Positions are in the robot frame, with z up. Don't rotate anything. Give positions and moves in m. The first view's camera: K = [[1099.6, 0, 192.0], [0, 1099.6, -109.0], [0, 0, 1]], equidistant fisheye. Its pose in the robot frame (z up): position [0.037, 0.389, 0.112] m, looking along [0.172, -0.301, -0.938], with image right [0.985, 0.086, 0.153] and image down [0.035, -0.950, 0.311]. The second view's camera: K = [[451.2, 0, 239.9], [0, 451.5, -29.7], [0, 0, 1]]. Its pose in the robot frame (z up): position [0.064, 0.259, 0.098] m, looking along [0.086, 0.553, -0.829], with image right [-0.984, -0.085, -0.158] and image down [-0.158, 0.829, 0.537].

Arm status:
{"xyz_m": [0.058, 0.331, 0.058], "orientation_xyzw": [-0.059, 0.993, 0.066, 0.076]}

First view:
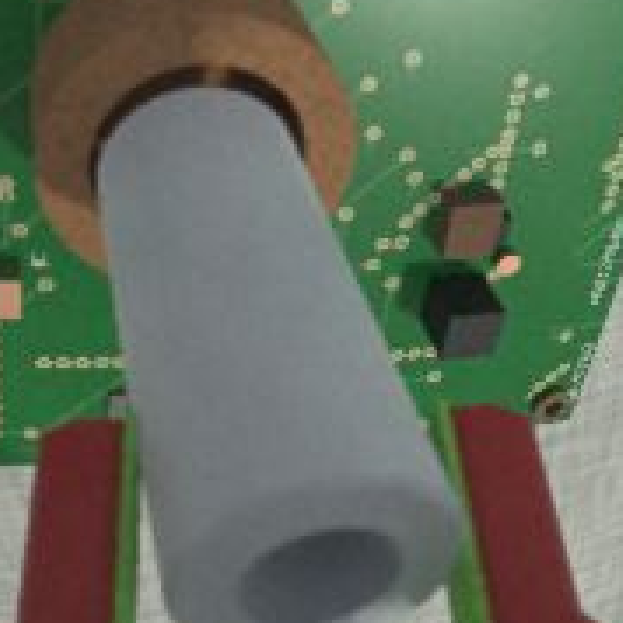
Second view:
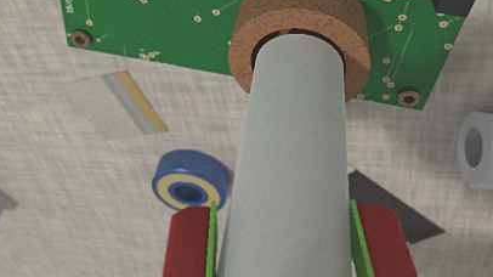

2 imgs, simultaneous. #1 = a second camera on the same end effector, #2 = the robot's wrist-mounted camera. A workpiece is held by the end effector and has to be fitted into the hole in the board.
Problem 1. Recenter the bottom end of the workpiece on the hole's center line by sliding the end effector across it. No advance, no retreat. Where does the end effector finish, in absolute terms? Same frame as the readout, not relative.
[0.058, 0.332, 0.058]
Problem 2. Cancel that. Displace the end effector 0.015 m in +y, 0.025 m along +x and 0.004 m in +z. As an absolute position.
[0.083, 0.346, 0.062]
